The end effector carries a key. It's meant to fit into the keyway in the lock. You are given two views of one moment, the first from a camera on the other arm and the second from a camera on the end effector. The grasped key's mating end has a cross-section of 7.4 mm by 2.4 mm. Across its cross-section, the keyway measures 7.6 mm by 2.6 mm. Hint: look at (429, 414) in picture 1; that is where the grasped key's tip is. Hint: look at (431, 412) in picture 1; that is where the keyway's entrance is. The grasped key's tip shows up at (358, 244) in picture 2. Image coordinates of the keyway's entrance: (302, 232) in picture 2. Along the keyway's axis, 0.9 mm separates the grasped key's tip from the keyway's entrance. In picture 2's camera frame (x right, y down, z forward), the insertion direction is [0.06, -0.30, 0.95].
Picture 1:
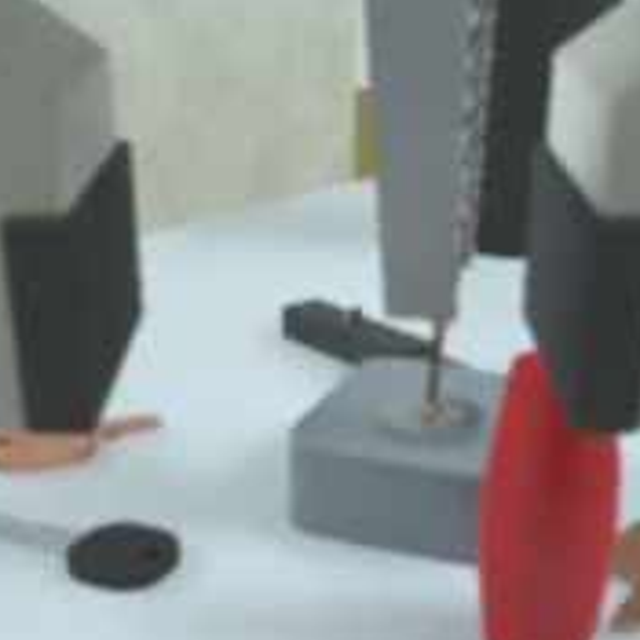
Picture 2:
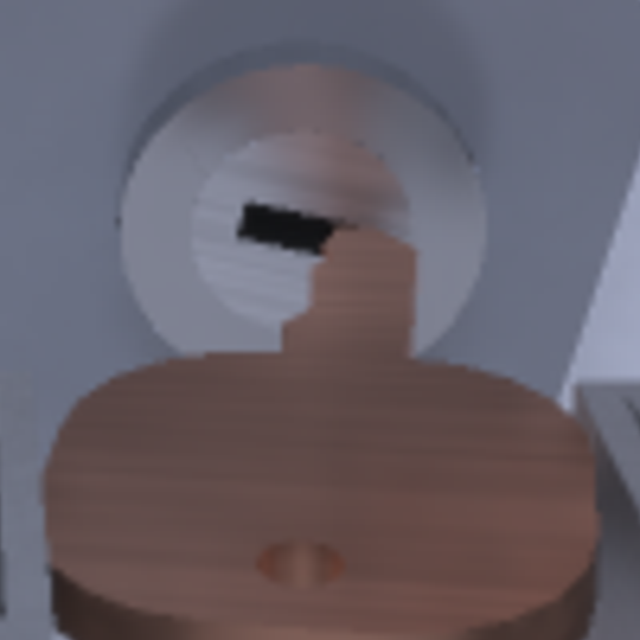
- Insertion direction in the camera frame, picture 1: [-0.02, 0.92, 0.39]
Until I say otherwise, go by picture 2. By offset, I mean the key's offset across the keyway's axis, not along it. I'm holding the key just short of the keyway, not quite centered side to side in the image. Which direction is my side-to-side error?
Rightward.
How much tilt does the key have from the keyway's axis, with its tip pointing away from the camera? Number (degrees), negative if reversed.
5
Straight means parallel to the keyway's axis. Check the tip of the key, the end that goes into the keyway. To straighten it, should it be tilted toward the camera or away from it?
Toward the camera
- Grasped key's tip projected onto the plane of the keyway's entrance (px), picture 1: (429, 418)
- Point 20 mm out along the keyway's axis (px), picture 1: (436, 321)
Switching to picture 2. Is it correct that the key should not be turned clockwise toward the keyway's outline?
No
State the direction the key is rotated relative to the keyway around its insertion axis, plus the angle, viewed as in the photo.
counterclockwise, 16°
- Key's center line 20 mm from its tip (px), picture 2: (333, 399)
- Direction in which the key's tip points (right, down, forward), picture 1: [-0.09, 0.97, 0.25]
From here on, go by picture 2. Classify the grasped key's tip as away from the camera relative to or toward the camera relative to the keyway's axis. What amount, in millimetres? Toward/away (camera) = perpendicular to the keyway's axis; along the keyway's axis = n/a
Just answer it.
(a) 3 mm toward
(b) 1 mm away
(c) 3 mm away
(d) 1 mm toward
b
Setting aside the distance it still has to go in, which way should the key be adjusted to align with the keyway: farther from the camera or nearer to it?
Nearer
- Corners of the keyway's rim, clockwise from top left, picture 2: (246, 200), (369, 227), (357, 264), (235, 237)
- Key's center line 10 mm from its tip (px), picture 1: (434, 367)
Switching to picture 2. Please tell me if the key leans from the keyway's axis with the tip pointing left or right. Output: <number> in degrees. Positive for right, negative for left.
9
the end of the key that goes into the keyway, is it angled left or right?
right
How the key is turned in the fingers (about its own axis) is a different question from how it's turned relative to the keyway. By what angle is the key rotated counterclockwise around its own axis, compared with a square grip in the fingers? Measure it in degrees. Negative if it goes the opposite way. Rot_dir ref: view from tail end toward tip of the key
5
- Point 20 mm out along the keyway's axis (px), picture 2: (332, 405)
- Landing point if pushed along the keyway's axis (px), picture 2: (356, 237)
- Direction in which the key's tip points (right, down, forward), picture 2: [0.22, -0.25, 0.94]
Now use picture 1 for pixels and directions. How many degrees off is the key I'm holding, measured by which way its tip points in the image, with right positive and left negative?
-3°
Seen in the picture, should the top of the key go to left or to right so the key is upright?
left
